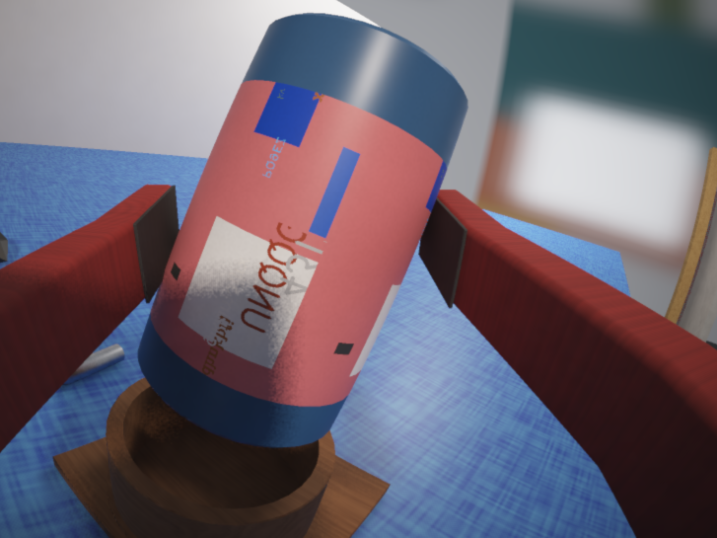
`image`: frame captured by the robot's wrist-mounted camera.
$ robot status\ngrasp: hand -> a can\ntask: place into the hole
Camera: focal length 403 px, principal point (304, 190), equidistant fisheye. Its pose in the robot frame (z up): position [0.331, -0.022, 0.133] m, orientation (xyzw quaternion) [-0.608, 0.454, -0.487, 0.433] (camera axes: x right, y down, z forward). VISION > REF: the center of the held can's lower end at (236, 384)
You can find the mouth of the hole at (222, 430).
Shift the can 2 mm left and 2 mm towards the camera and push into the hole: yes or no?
No. Tilt the can's tail end 11.8° left and 8.9° towards the camera, pivoting on its lower end. Then make that move, and push it straight in.
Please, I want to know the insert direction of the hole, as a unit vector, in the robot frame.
[0.00, 0.00, -1.00]
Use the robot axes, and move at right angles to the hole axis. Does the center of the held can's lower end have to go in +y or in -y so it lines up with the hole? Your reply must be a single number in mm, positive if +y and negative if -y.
2
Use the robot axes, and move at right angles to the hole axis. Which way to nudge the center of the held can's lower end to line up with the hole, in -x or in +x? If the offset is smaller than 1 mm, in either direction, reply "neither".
-x
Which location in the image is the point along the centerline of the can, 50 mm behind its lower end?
(300, 231)
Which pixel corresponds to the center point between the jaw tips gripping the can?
(300, 221)
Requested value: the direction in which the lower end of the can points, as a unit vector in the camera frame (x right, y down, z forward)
[-0.38, 0.92, -0.02]
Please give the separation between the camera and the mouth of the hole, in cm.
13.5 cm
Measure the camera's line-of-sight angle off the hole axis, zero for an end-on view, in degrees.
45.6°
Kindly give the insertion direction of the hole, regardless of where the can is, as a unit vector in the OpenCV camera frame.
[-0.20, 0.97, 0.15]
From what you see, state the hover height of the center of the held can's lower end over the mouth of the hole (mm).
19 mm
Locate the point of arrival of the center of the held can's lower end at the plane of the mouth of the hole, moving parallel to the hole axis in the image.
(229, 427)
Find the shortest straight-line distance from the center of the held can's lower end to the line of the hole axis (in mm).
3 mm
